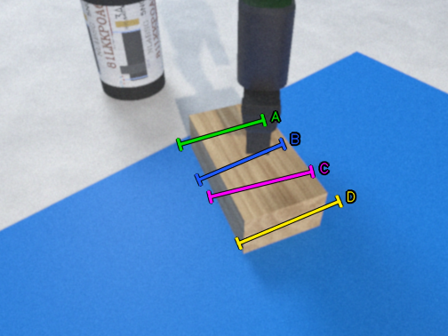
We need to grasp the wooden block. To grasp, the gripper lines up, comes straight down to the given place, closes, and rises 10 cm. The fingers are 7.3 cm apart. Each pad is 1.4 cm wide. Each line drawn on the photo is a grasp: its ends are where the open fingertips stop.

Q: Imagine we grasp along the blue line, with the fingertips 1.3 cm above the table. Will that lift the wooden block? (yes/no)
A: yes
